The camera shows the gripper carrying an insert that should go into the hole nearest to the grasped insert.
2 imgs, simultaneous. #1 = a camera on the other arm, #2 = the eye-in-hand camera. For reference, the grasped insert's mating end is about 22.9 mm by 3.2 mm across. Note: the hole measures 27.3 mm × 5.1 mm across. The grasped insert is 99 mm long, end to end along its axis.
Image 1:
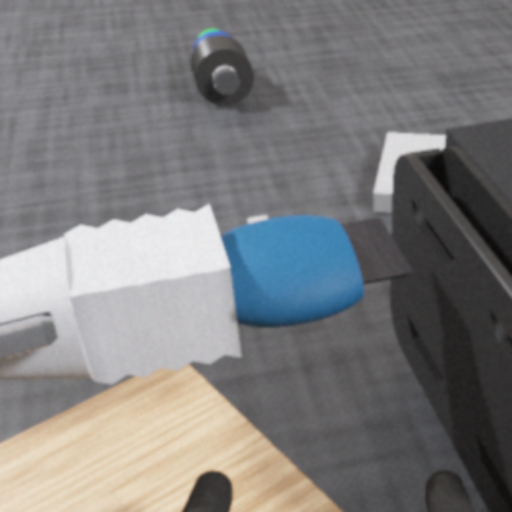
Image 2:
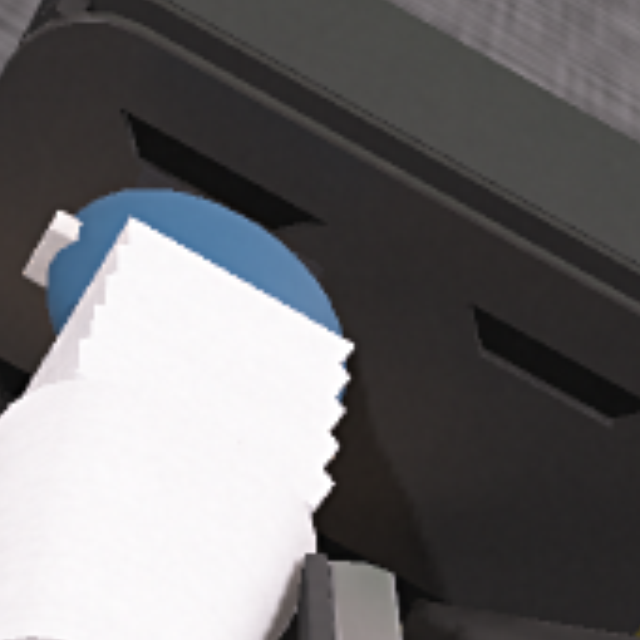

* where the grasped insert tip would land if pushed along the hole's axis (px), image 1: [435, 241]
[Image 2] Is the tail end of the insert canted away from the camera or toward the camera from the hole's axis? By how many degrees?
0 degrees
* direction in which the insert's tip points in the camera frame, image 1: [0.95, -0.19, 0.23]
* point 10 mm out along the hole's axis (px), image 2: [203, 216]
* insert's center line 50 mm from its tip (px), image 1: [172, 290]
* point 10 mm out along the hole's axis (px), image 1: [389, 243]
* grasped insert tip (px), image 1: [395, 249]
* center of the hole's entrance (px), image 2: [213, 183]
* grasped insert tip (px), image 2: [227, 226]
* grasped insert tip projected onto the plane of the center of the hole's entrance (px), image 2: [237, 195]
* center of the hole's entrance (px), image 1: [430, 235]
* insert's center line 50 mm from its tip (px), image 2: [164, 432]
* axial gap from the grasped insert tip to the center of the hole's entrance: 9.6 mm
